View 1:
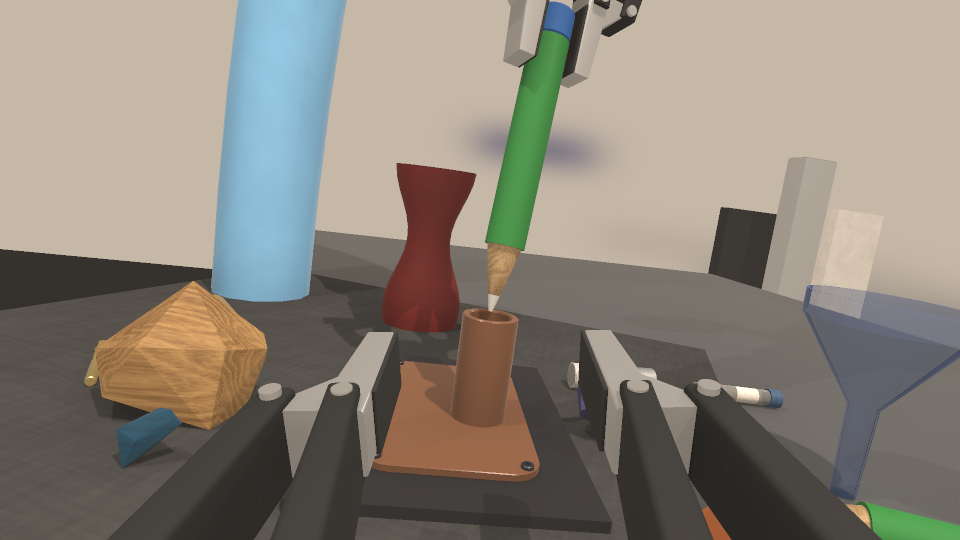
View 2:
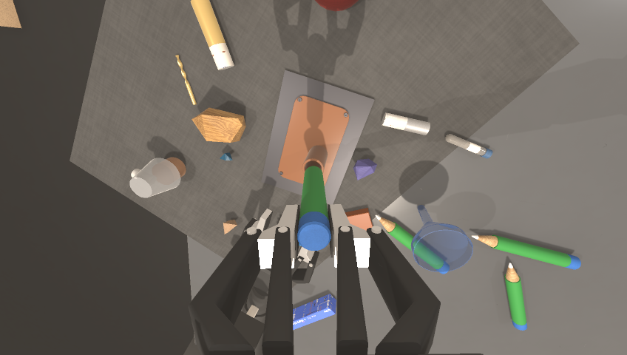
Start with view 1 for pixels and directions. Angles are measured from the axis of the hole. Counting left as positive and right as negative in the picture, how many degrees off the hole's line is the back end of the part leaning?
-5°
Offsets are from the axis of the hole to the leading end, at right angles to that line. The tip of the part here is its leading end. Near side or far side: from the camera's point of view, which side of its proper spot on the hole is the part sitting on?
Far side
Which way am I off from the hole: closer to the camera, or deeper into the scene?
Deeper into the scene.
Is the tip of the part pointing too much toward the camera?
Yes
